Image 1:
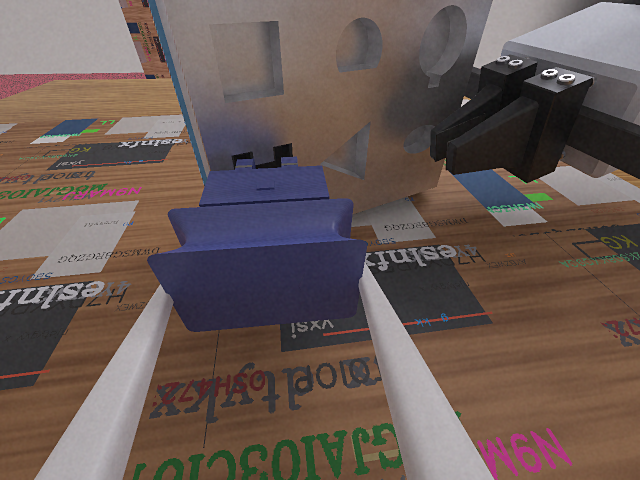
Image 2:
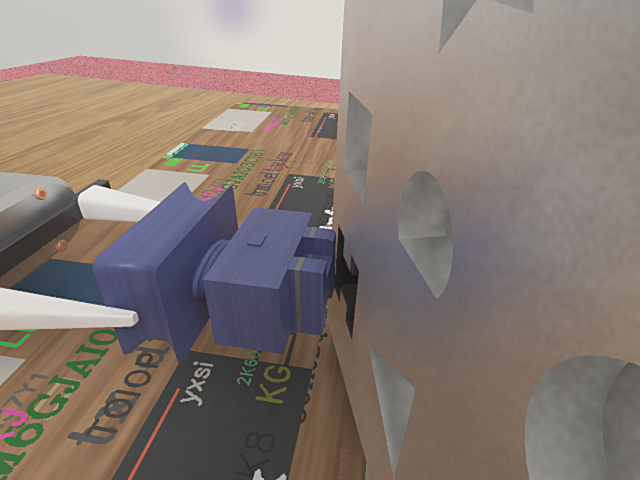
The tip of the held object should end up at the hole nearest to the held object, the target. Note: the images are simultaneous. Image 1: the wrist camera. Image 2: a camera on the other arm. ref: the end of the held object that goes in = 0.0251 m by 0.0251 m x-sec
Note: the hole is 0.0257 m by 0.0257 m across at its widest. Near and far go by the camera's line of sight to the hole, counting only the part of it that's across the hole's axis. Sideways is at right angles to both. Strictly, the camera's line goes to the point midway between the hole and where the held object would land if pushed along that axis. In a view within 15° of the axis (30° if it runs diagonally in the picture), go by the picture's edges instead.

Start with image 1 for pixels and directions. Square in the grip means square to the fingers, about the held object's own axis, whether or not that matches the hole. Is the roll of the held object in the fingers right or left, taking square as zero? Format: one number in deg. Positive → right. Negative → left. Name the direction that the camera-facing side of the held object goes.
0.0
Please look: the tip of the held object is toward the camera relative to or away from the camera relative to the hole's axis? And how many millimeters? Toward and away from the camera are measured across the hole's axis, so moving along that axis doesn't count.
0 mm
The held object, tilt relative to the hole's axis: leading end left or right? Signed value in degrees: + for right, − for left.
19.7
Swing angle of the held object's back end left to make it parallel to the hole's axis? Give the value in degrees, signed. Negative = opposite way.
-19.7
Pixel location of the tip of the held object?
[270, 182]
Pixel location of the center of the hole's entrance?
[266, 177]
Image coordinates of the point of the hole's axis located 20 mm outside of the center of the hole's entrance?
[282, 198]
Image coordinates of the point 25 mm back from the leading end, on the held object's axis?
[269, 216]
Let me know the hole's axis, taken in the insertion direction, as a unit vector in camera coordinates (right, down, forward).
[-0.46, -0.58, 0.67]
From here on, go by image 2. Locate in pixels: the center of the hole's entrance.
[345, 280]
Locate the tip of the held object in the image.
[329, 281]
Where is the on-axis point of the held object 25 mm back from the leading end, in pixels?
[257, 272]
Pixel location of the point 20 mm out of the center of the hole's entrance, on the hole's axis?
[285, 285]
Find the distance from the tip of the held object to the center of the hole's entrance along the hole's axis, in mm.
5 mm
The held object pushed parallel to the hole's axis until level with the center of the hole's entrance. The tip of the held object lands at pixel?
[345, 279]
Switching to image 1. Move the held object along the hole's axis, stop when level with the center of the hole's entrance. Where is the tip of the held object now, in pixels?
[266, 177]
